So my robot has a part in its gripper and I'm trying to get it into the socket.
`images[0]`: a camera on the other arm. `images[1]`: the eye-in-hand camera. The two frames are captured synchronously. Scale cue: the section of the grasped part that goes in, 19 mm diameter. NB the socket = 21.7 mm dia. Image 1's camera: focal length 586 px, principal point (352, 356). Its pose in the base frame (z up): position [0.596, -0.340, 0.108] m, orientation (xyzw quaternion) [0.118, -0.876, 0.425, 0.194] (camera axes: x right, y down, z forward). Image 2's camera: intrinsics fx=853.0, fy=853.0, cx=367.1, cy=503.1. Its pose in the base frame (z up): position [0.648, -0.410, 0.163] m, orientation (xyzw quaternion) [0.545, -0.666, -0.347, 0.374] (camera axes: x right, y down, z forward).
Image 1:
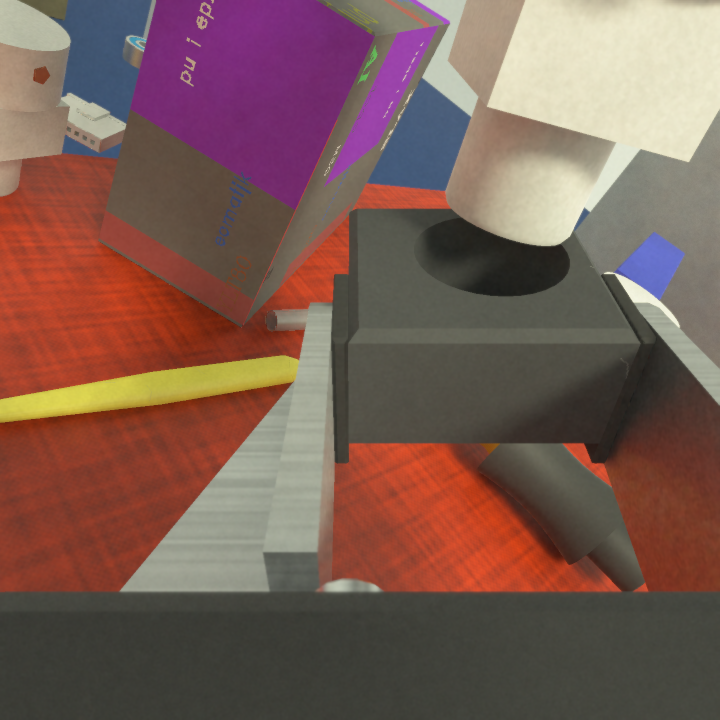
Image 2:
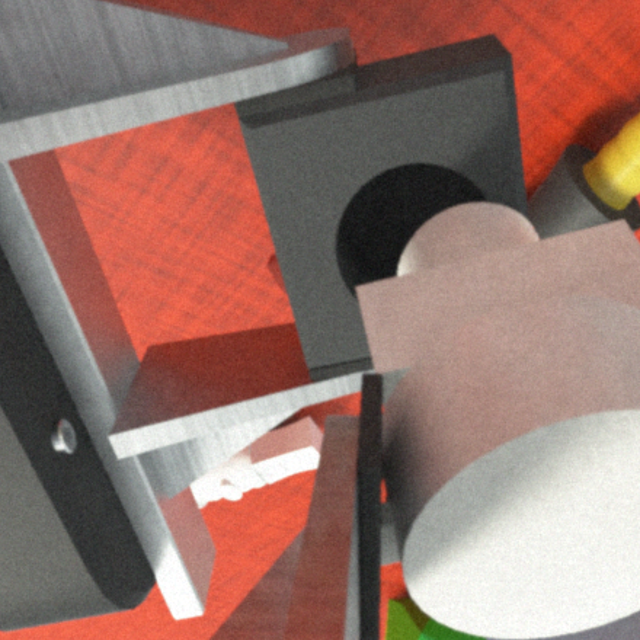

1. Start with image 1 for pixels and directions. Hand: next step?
Swing the part's back end 12° to the left and 9° toward the viewer, pivoting on its tip. Move the part 1.1 mm to the left and 6.6 mm toward the viewer. Then push it straight in.
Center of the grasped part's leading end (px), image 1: (505, 216)
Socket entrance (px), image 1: (490, 252)
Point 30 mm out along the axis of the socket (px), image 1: (533, 10)
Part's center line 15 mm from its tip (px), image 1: (549, 111)
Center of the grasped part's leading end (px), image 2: (468, 266)
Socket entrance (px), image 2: (417, 248)
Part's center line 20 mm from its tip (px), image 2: (506, 363)
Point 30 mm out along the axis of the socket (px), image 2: (431, 347)
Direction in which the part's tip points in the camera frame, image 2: [-0.14, -0.74, 0.65]
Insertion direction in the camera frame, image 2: [0.00, -0.58, 0.81]
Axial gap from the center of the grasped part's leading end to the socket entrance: 2.5 mm
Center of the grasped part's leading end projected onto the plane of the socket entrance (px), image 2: (466, 259)
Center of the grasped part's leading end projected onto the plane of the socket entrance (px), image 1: (502, 231)
